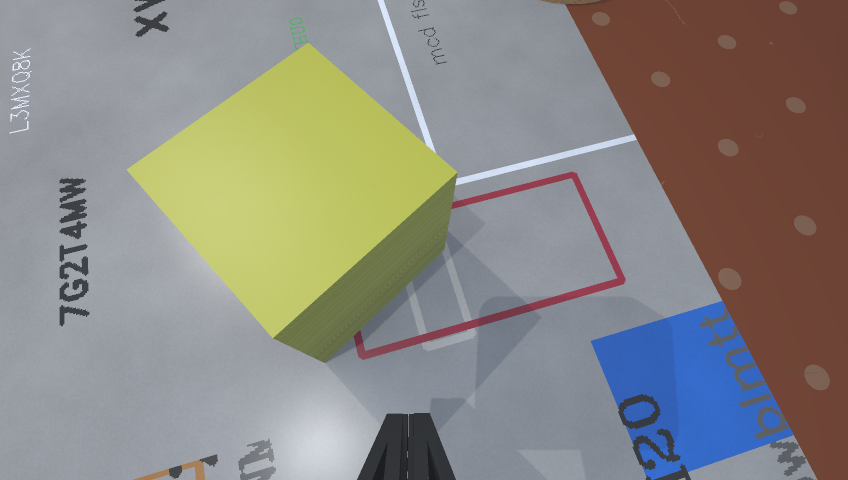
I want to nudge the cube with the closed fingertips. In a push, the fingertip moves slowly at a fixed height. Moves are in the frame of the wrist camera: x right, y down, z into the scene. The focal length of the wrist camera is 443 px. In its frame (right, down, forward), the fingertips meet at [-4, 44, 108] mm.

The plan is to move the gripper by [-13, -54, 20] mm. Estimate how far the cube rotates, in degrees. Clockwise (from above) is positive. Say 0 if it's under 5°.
-17

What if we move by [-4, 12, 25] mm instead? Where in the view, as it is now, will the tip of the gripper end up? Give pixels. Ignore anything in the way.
[397, 428]
